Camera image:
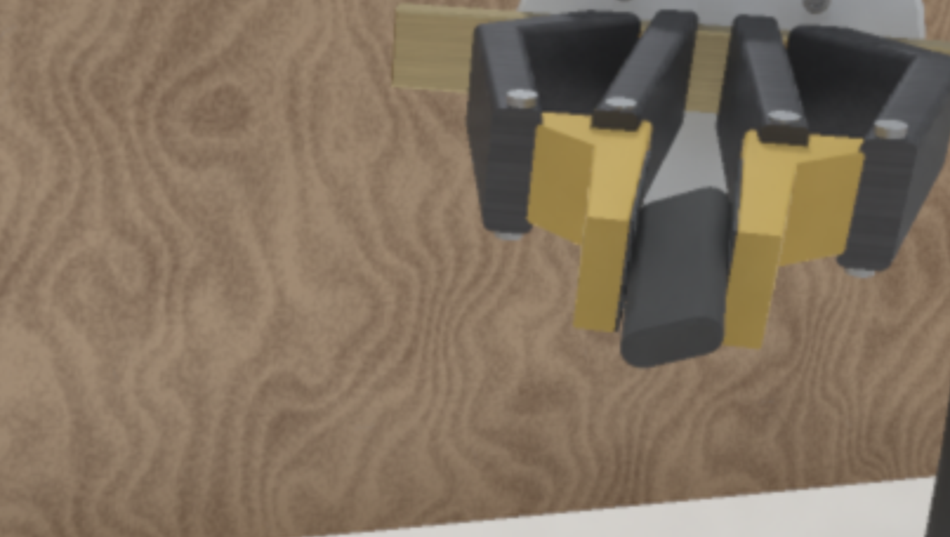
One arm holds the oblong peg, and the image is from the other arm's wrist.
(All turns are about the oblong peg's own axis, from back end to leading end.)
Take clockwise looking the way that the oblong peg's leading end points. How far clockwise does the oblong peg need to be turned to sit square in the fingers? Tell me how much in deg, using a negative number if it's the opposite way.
-23
